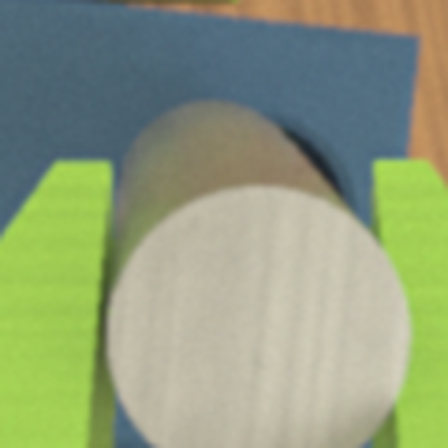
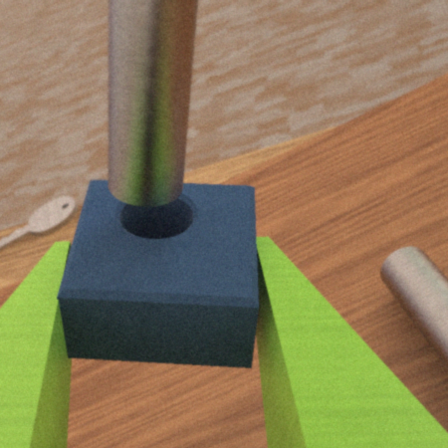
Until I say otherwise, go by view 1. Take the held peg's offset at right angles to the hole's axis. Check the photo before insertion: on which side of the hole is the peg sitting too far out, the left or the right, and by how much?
The left, 3 mm
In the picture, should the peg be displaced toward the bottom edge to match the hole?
Yes
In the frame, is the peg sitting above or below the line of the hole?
Above
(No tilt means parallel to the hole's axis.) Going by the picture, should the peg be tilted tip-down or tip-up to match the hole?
tip-down
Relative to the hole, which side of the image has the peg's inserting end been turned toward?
Left
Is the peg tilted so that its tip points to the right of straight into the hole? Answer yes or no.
no
